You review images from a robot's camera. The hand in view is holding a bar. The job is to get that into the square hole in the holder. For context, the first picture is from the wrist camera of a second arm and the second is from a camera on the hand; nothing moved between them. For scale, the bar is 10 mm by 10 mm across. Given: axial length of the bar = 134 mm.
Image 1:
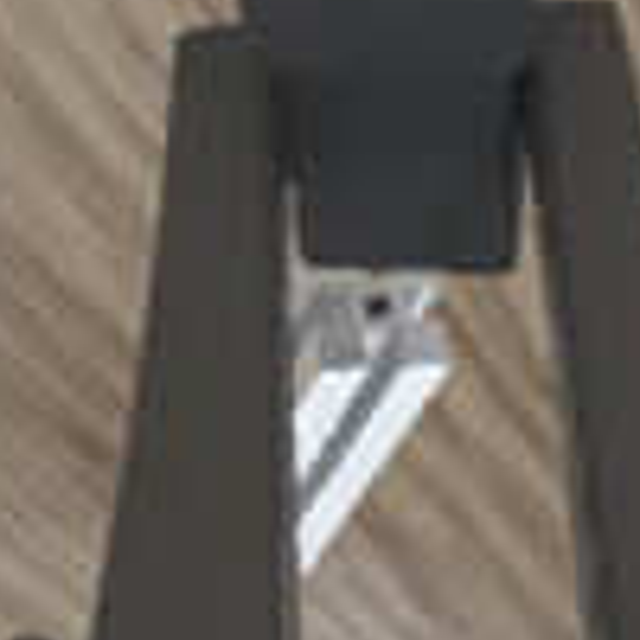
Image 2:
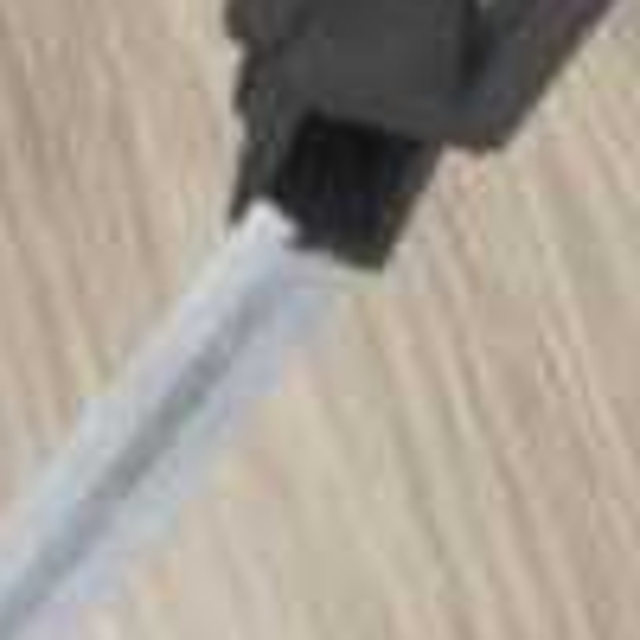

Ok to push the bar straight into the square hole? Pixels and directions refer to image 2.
No. Swing the bar's rear end 20° to the right and 5° nearer to the camera, pivoting on its tip. Turn it 15° anticlockwise, as seen from its rear end. Move the bar 4 mm to the right. Then push it straight in.
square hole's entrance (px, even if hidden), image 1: (417, 188)
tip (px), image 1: (377, 305)
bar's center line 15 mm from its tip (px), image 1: (334, 378)
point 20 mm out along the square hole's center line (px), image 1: (431, 350)
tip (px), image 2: (272, 280)
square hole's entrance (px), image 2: (338, 178)
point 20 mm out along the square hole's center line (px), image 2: (323, 301)
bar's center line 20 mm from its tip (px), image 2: (162, 420)
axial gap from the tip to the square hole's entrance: 16 mm
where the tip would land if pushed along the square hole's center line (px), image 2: (286, 181)
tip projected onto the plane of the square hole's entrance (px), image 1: (362, 170)

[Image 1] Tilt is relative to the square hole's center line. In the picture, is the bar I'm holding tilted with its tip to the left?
No

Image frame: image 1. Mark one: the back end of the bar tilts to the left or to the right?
left
